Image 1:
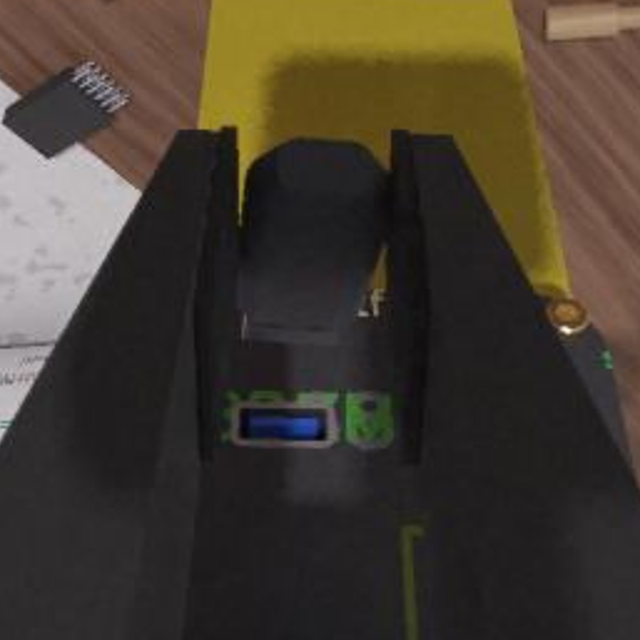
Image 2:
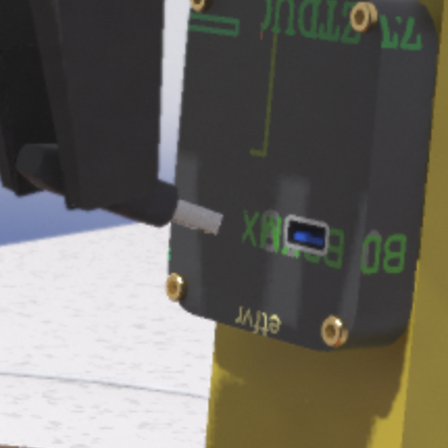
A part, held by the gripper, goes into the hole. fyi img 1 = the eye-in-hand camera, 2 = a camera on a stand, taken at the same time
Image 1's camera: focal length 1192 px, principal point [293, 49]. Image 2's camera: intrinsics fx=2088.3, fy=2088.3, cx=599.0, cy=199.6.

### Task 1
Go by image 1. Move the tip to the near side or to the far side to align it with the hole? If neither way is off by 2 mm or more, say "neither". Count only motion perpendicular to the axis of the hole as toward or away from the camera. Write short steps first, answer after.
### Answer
Image 1: tip at [290, 326], hole at [283, 424]
Image 2: tip at [205, 220], hole at [306, 235]
Let g be the gap along the axis, d the offset away from image 1's camera, and s the offset to the right in image 1
s ≈ 1.0 mm
In image 1 it looks 11.7 mm out along the axis: 0.54 g + 0.84 d = 11.7
In image 2 it looks 20.8 mm out along the axis: 0.77 g + 0.09 d + 0.64 s = 20.8
Solving: g = 26.5 mm, d = -3.1 mm
Final answer: Far side
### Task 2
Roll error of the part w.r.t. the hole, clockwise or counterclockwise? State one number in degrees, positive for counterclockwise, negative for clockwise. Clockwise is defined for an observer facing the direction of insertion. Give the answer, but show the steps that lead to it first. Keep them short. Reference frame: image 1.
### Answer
Across its tip, its midline runs from [242, 322] to [338, 329]
Matched to the hole, that would run from [242, 323] to [338, 328]
So it's rolled about 0°
Final answer: 0
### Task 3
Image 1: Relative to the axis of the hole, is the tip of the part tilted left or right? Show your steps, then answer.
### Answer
Tip at [290, 326]
30 mm back along its center line: [313, 221]
If it were straight, that would be at [290, 155]
The difference has a component of 21.6 px right
At about 9.35 px/mm, that's 21.6 / 9.35 = 2.3 mm
Its back end leans asin(2.3 / 30) = 4° that way, so its tip points left
Final answer: Left
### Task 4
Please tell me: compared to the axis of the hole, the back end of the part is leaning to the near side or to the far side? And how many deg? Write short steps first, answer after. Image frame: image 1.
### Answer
If it were straight, the part would be seen about 37° from end-on
It's seen about 21° from end-on
Its back end leans 37 - 21 = 16° to the near side, so its tip points to the far side
Final answer: Near side, 16 degrees
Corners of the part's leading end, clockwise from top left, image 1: [244, 305], [338, 312], [337, 346], [241, 340]
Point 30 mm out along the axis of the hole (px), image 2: [194, 237]
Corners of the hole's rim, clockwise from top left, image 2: [288, 219], [326, 227], [324, 251], [286, 242]
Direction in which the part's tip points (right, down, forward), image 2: [0.67, 0.29, 0.68]
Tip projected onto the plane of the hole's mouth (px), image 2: [304, 219]
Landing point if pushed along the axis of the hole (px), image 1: [290, 444]
